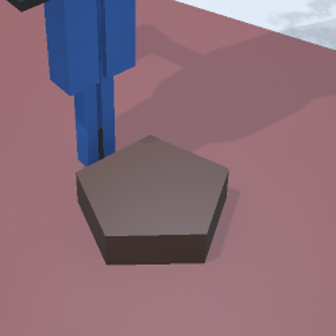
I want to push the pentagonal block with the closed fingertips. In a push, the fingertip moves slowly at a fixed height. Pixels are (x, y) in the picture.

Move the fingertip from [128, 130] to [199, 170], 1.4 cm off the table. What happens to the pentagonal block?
It slides, and turns clockwise by about 35° (seen from above).
